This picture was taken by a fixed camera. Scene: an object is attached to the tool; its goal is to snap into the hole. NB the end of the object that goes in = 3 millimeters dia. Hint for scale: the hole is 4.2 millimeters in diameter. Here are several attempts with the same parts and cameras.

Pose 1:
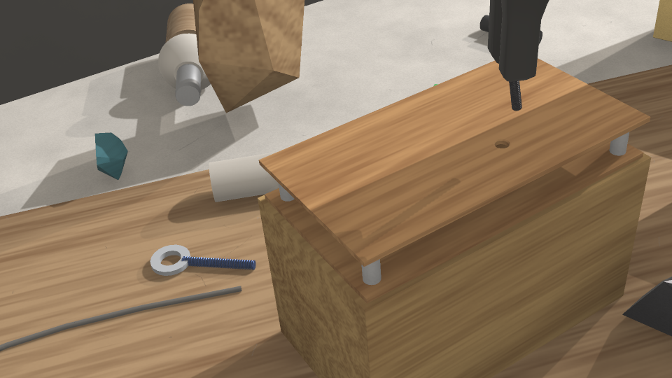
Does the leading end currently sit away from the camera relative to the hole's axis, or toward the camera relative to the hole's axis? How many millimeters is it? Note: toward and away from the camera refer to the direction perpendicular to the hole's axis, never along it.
away, 2 mm
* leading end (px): (516, 107)

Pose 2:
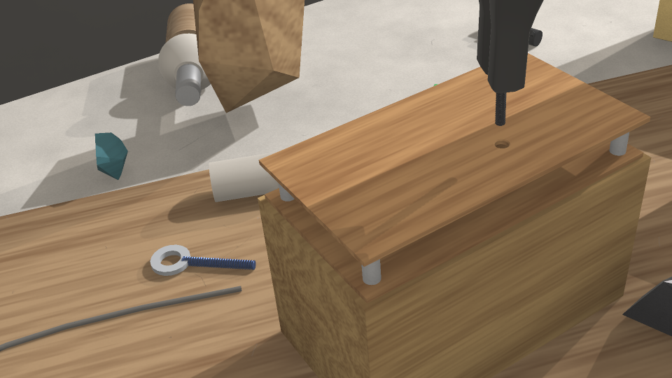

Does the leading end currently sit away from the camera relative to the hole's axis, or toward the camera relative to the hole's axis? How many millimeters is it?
toward, 2 mm
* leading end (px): (500, 123)

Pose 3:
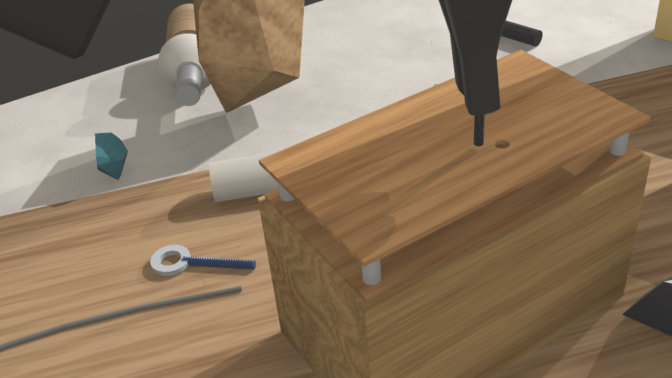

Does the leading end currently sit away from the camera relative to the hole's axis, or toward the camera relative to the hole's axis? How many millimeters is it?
toward, 2 mm
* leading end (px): (478, 143)

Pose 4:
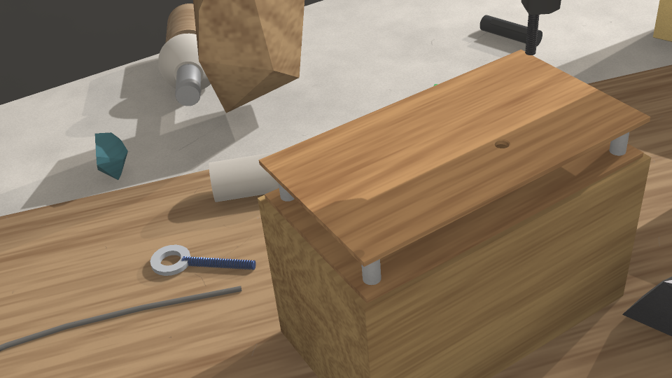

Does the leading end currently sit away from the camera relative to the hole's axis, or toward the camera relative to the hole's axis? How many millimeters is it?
away, 4 mm
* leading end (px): (530, 53)

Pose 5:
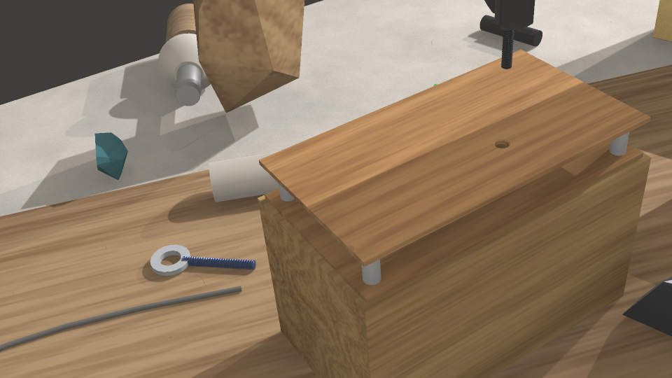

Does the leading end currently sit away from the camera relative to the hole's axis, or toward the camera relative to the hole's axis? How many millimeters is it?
0 mm
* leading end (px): (506, 66)

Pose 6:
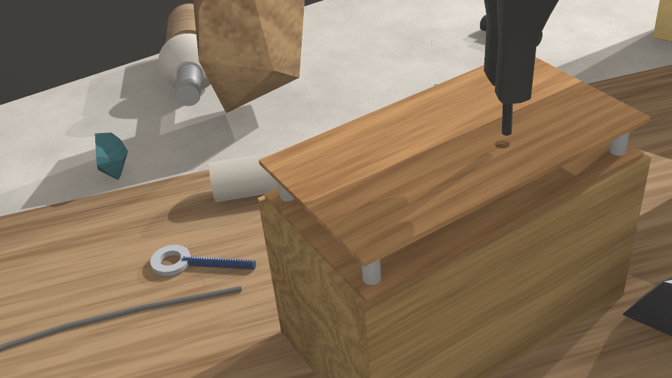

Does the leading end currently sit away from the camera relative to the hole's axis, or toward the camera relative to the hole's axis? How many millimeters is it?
0 mm
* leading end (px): (506, 133)

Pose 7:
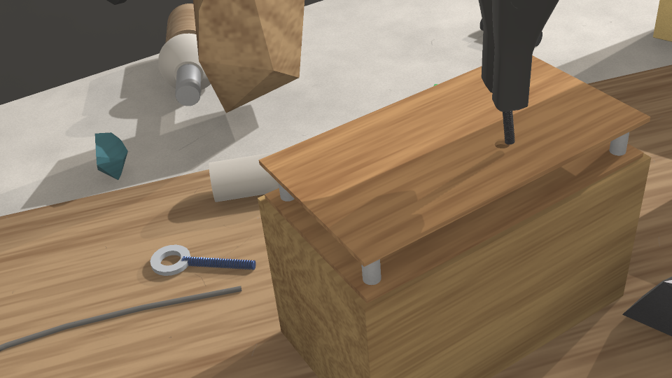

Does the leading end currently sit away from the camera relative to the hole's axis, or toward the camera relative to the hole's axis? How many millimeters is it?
toward, 2 mm
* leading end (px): (509, 142)

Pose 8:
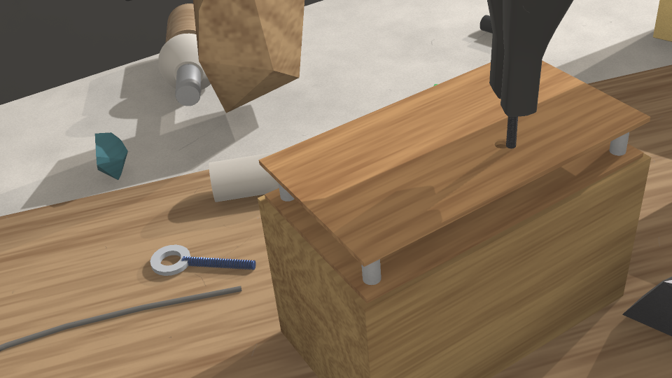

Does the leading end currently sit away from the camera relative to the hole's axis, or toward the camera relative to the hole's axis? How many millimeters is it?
toward, 1 mm
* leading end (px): (510, 146)
